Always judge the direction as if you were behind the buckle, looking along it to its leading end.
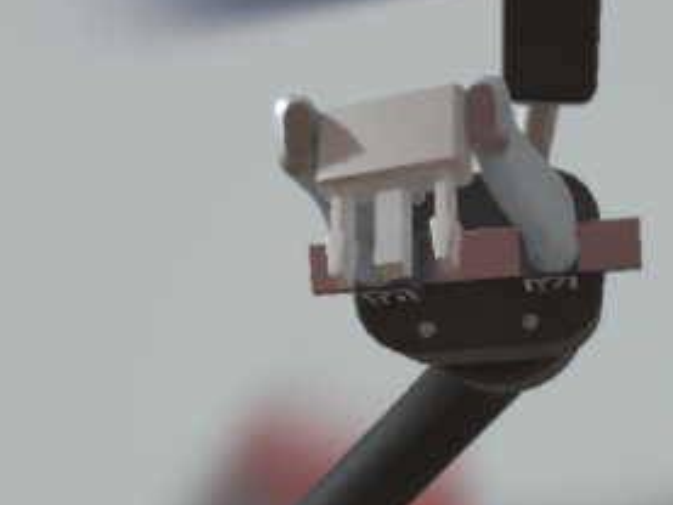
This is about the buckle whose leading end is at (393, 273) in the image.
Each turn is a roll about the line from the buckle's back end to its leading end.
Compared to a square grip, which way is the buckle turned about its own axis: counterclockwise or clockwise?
clockwise

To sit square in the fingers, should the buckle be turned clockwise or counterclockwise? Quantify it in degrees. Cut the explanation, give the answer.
6 degrees counterclockwise
